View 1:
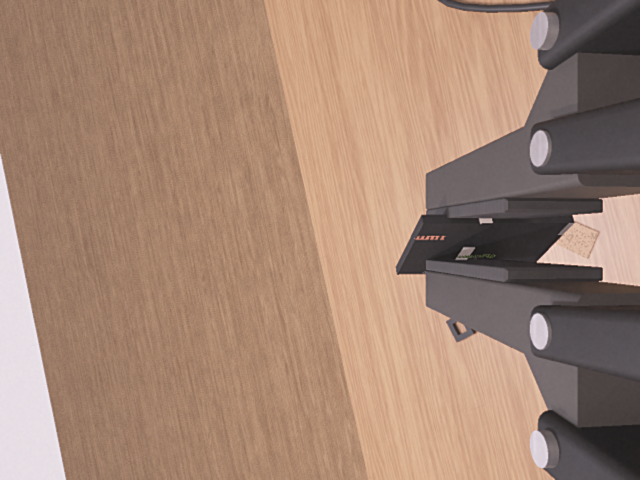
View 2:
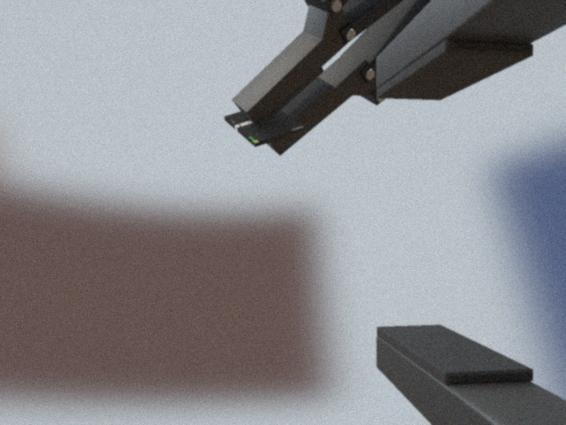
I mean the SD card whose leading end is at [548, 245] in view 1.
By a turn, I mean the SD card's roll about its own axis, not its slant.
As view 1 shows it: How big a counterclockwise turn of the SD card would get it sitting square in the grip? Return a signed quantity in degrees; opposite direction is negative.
-28.2
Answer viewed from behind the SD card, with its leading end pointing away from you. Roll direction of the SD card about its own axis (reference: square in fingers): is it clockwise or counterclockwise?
counterclockwise
